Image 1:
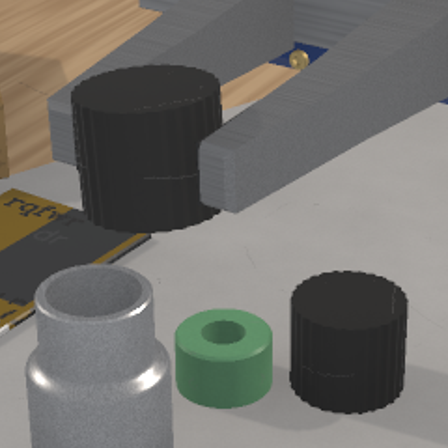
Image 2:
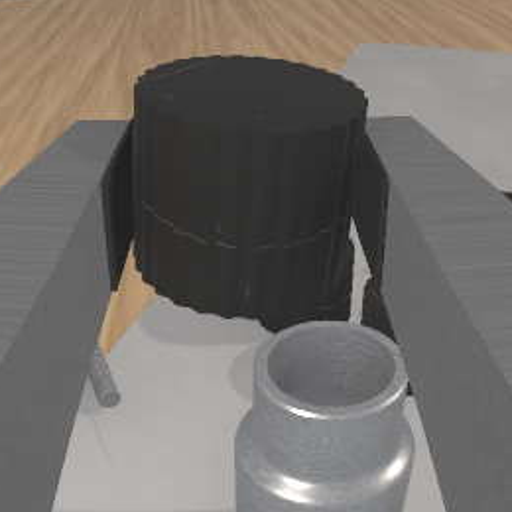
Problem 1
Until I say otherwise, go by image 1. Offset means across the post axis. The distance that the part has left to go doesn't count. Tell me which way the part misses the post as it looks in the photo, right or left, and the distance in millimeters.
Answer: Right, 13 millimeters

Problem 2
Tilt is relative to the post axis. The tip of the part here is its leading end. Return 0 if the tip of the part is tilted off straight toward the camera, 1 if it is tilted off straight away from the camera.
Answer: 0

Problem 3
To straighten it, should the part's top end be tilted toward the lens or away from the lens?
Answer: Toward the lens, 4 degrees.

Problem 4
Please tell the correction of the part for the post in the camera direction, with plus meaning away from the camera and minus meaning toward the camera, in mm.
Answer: +6 mm

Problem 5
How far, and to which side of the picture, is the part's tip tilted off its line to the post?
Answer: 3° to the right

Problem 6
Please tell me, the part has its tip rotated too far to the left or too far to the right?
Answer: Too far to the right.
